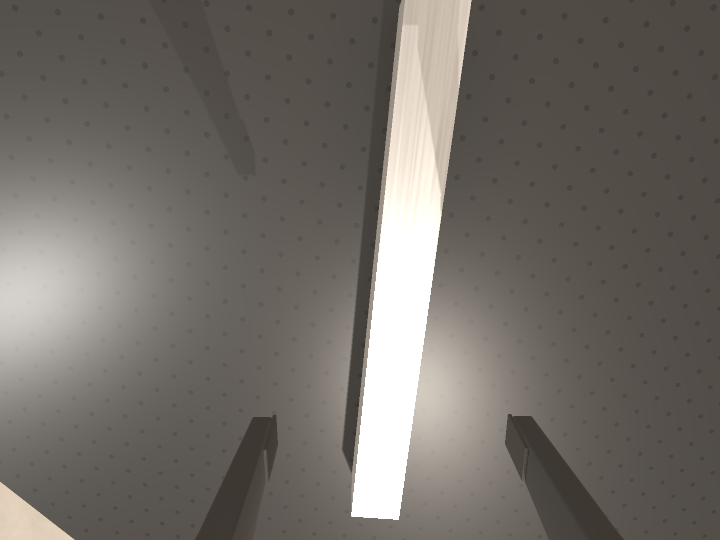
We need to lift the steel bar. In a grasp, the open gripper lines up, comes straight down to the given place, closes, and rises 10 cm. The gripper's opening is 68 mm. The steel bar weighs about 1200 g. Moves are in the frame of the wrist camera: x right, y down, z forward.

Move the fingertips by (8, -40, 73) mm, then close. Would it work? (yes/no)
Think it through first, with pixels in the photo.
Open fingertips: (323, 285) and (476, 285)
Their height above the table: 16 mm
Way in: clear.
The fingers overlap it by 14 mm from their tips.
Width at the pads: 24 mm
Once gripped, the pads press on it about 5° from head-on.
Weight: about 1200 g
Center of mass: (399, 286), 1 mm horizontally from the middle of where it's gripped
The pads can hold that.
Answer: yes
